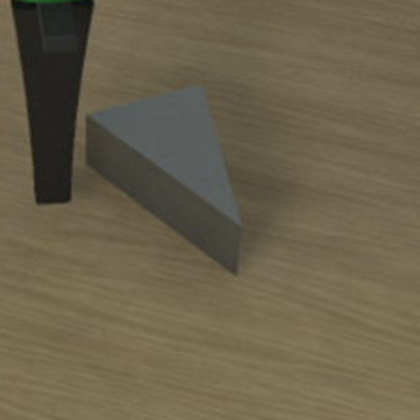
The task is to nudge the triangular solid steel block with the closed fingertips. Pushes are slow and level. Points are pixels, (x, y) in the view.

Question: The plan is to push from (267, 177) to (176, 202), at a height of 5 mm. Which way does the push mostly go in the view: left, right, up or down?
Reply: left

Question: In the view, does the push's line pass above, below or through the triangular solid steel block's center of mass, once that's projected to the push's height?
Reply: Below it

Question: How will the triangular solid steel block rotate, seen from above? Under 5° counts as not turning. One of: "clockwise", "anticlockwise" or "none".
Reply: clockwise
